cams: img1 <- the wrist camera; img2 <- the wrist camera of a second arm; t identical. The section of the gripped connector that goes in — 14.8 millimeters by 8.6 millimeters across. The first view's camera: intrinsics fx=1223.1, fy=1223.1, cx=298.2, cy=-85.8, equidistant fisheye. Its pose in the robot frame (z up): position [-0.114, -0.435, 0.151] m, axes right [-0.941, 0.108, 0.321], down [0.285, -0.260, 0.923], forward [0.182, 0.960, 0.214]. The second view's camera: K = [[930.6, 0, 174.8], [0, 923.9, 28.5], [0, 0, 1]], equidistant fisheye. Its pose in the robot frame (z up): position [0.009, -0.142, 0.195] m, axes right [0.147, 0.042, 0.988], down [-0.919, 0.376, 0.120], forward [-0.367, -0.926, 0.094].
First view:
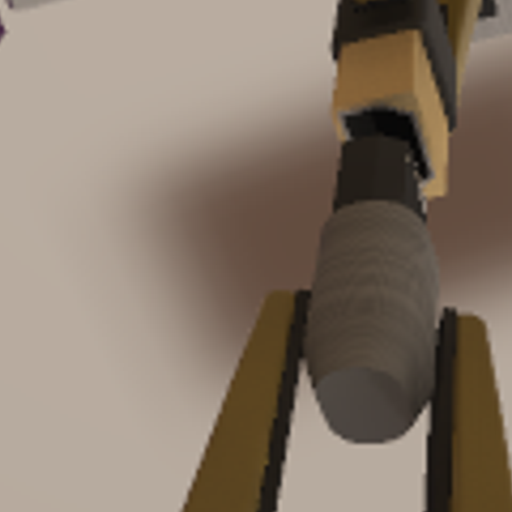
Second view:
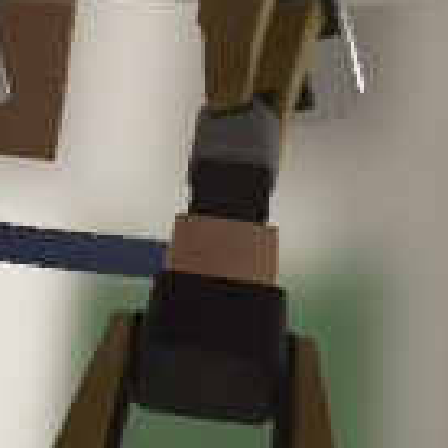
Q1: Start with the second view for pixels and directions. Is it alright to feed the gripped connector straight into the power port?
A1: Yes. It's lined up and straight, so slide it straight in.
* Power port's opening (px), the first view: (389, 152)
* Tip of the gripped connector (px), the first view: (387, 176)
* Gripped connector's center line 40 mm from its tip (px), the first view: (367, 383)
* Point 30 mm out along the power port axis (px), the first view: (377, 292)
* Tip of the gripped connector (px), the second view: (225, 228)
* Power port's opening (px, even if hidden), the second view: (223, 247)
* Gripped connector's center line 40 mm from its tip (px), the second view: (237, 120)
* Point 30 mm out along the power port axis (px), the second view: (233, 159)
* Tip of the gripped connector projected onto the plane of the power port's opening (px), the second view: (223, 247)
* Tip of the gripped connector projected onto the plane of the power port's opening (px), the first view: (389, 152)
